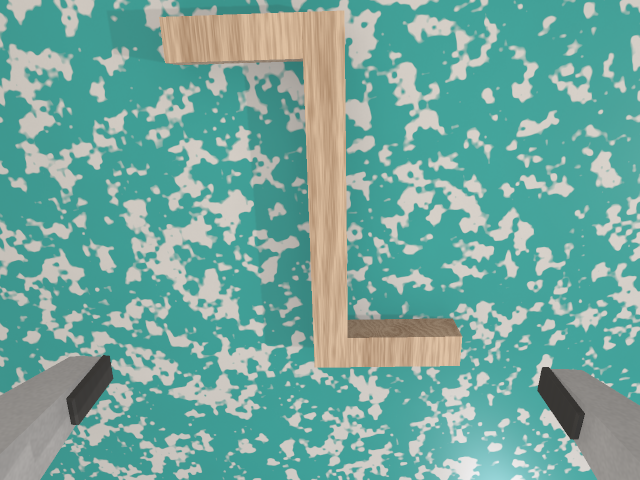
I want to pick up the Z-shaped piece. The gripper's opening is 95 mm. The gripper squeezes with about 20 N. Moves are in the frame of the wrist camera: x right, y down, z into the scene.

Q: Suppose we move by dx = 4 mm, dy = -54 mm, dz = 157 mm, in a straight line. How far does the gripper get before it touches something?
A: About 133 mm

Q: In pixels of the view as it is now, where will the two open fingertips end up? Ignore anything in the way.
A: (245, 196) and (411, 199)
